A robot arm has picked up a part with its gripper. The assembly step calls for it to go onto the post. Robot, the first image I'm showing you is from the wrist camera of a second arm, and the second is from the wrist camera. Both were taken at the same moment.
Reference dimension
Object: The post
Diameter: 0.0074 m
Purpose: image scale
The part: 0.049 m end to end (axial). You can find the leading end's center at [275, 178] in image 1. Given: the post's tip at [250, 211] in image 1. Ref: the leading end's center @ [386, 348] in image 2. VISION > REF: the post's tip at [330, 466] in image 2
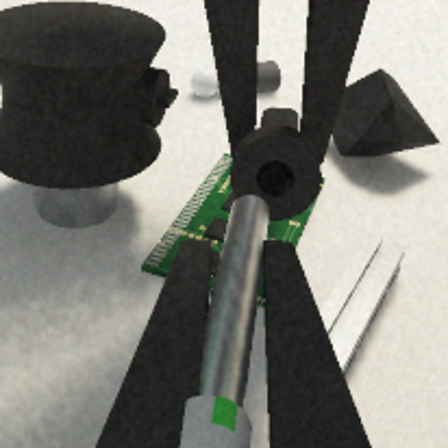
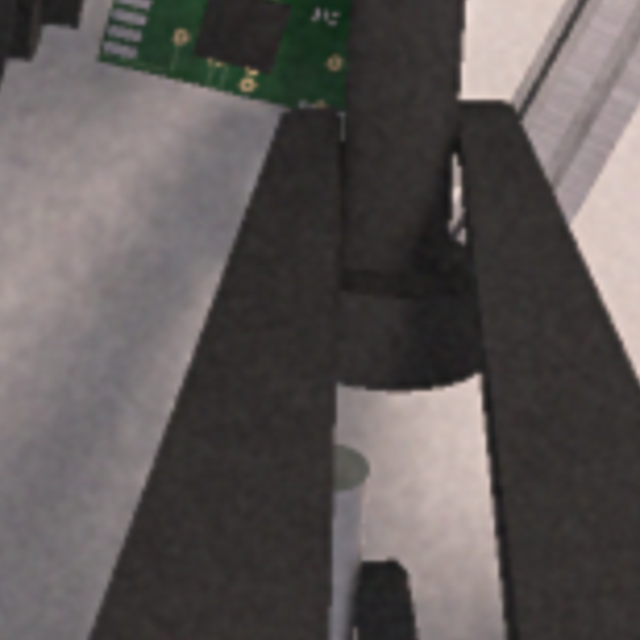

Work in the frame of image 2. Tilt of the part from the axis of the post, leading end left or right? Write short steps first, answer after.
Leading end at [386, 348]
30 mm back along its center line: [407, 20]
If it were straight, that would be at [417, 31]
The difference has a component of 11.1 px left
At about 11.37 px/mm, that's 11.1 / 11.37 = 1.0 mm
Its rear end leans asin(1.0 / 30) = 2° that way, so its leading end points right
Answer: right
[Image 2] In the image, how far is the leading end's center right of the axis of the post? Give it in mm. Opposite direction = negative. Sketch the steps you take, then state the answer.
Leading end at [386, 348], post at [330, 466]
Gap along the axis ≈ 12.7 mm
Pushed straight on, it lands at [373, 474]
Its miss has a component of 43.8 px right
Scale that way ≈ 10.8 px/mm
Offset = 43.8 / 10.8 = 4.1 mm
Answer: 4.1
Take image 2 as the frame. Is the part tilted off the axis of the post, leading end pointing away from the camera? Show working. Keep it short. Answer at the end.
If it were straight, the part would be seen about 60° from end-on
It's seen about 68° from end-on
Its rear end leans 68 - 60 = 8° away from the camera, so its leading end points towards the camera
Answer: no
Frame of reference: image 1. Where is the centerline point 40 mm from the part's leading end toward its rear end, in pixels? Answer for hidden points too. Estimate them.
[279, 127]
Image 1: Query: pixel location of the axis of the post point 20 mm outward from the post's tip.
[258, 165]
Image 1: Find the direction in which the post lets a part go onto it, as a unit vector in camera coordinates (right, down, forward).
[-0.11, 0.41, -0.91]
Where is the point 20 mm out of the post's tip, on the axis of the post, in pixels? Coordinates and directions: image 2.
[348, 267]
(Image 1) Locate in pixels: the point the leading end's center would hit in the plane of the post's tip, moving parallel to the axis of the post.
[271, 209]
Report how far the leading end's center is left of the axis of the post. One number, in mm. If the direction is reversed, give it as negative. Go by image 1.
-3.9
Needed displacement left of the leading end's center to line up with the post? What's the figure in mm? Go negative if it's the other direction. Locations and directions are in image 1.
3.9
